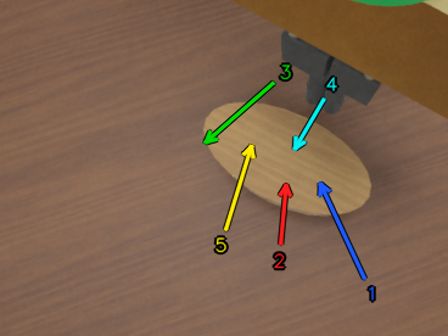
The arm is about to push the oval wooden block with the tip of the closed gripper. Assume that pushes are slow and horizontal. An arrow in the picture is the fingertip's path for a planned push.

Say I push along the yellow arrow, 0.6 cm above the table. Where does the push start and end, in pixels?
From [225, 229] to [251, 146]

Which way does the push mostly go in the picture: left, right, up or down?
up

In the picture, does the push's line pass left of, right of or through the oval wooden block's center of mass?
Left of it

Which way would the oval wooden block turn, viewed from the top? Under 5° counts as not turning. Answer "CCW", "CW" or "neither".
CW
